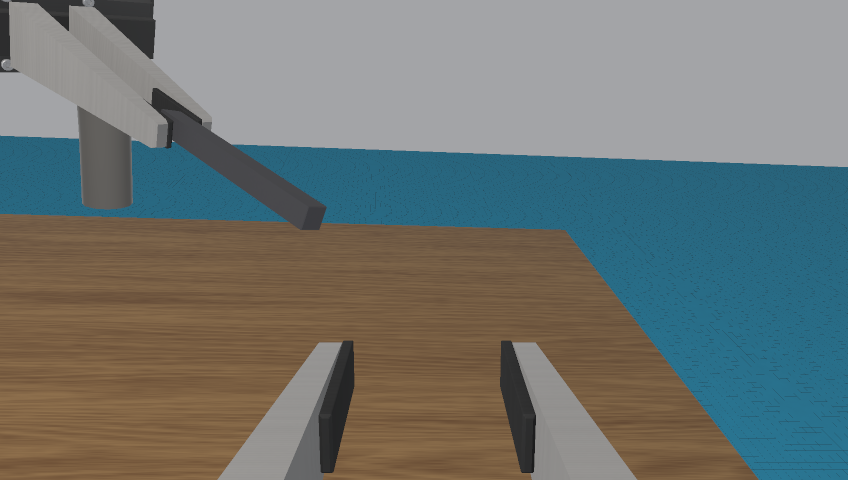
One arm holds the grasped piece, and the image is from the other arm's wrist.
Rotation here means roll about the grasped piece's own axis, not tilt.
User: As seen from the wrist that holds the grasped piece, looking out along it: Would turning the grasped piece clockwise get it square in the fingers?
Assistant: Yes
